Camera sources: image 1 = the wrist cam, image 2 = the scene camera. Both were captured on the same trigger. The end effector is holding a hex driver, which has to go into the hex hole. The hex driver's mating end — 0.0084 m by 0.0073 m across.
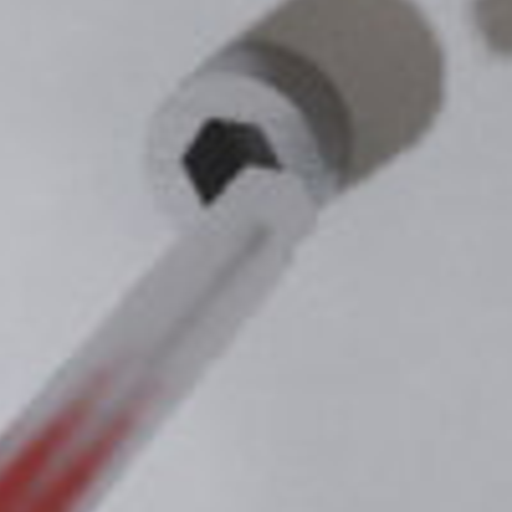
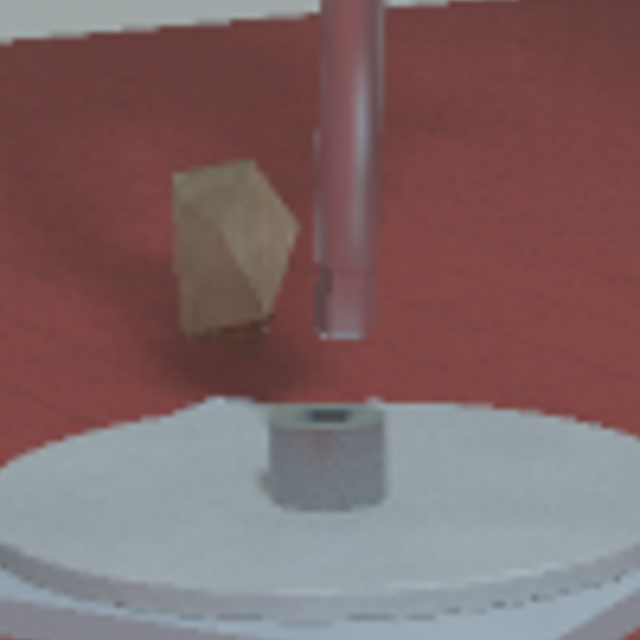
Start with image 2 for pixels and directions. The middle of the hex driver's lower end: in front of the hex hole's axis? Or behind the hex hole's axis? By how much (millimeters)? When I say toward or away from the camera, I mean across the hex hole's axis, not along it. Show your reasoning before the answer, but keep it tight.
Image 2: tip at [345, 332], hex hole at [326, 415]
Image 1: tip at [273, 210], hex hole at [232, 168]
Let g be the gap along the axis, d the offset away from image 2's camera, and s the offset to the right in image 2
s ≈ 2.8 mm
In image 2 it looks 11.1 mm out along the axis: 0.97 g + 0.24 d = 11.1
In image 1 it looks 0.1 mm out along the axis: 0.38 g - 0.86 d + 0.34 s = 0.1
Solving: g = 10.1 mm, d = 5.5 mm
So: 5.5 mm behind
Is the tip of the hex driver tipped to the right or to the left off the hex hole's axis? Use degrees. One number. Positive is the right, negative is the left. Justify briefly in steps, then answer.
Tip at [345, 332]
30 mm back along its center line: [350, 114]
If it were straight, that would be at [340, 109]
The difference has a component of 10.2 px to the right
At about 7.61 px/mm, that's 10.2 / 7.61 = 1.3 mm
Its tail end leans asin(1.3 / 30) = 2° that way, so its tip points to the left
So: -2
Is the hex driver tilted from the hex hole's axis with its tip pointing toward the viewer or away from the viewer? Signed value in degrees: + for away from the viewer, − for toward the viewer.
6
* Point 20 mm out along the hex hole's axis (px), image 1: [168, 237]
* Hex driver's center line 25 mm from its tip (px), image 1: [171, 328]
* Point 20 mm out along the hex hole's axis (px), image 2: [322, 267]
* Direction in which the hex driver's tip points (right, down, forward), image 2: [-0.02, 0.95, 0.31]
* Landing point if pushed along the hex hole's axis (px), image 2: [347, 405]
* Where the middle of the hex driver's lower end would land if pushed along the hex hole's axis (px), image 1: [302, 176]
